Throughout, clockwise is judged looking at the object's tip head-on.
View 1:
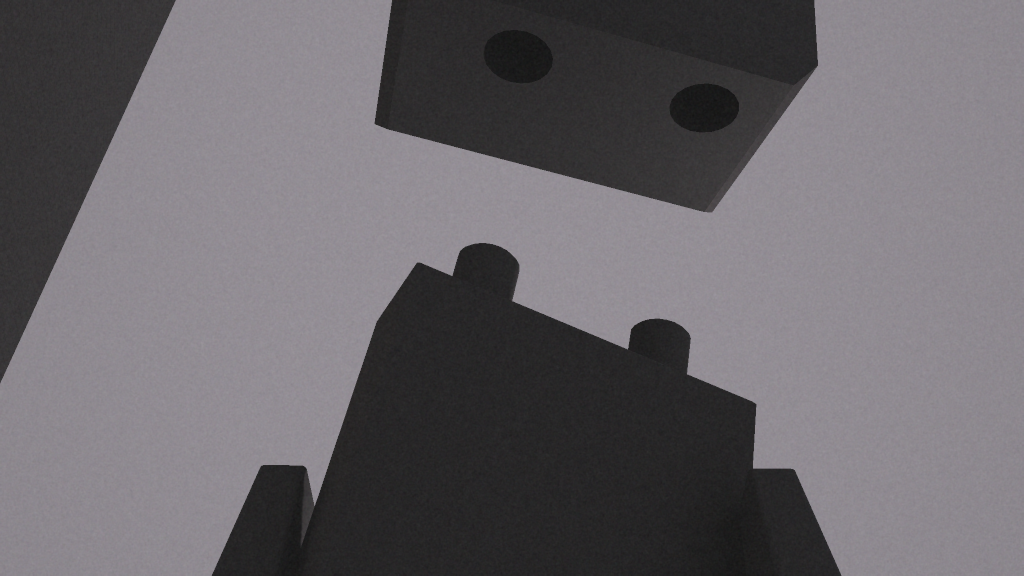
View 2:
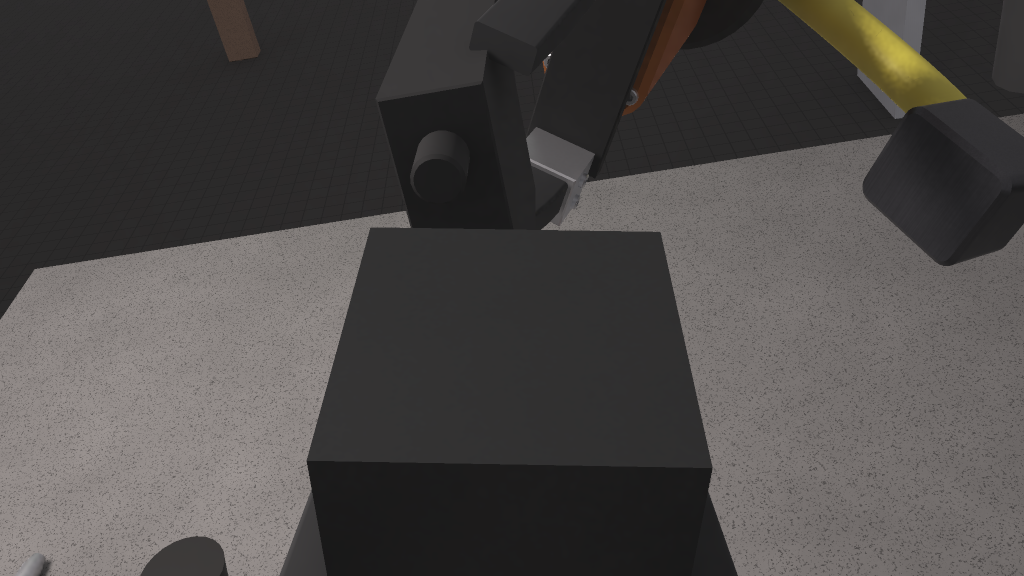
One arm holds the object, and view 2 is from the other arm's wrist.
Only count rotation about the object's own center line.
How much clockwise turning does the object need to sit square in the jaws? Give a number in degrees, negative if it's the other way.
+25
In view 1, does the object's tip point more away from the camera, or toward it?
Away
